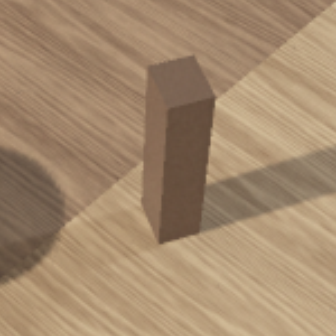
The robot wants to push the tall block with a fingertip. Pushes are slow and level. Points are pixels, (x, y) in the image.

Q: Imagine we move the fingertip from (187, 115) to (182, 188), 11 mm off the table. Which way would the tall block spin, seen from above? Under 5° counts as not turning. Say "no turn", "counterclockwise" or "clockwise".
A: clockwise
